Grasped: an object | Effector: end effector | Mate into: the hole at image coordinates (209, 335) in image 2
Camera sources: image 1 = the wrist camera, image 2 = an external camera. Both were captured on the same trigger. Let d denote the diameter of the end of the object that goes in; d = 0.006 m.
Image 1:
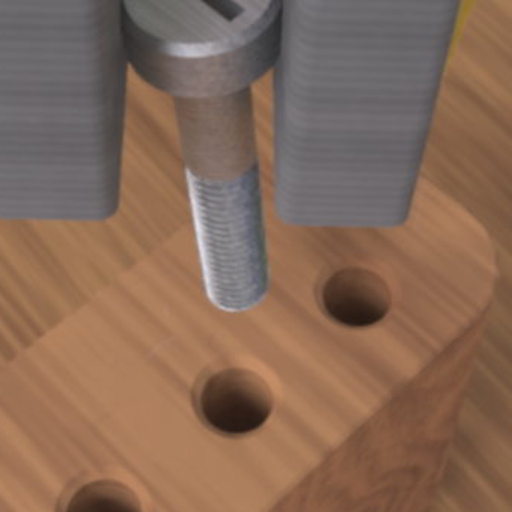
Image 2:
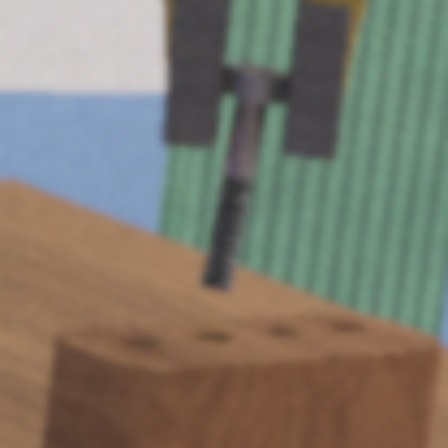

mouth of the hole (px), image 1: [236, 395]
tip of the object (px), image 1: [237, 284]
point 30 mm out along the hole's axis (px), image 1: [236, 214]
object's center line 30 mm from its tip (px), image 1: [209, 69]
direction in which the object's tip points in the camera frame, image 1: [0.08, 0.60, 0.80]
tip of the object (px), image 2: [215, 287]
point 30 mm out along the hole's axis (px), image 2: [231, 166]
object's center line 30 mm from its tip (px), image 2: [248, 118]
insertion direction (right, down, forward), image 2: [-0.12, 0.97, 0.21]
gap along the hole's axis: 9.8 mm
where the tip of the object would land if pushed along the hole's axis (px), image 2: [208, 342]
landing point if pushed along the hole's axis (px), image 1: [237, 338]

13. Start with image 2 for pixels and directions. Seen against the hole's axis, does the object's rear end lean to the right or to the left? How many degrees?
right, 4°

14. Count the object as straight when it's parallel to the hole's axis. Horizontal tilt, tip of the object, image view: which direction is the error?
Left

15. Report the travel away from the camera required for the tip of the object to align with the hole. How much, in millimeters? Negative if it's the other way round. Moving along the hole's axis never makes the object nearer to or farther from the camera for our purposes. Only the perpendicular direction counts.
6.1

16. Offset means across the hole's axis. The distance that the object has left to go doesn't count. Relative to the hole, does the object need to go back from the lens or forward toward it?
Back from the lens, 6.1 mm.

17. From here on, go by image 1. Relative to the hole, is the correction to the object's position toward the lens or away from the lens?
Toward the lens

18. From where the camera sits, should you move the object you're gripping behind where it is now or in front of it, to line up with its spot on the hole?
In front
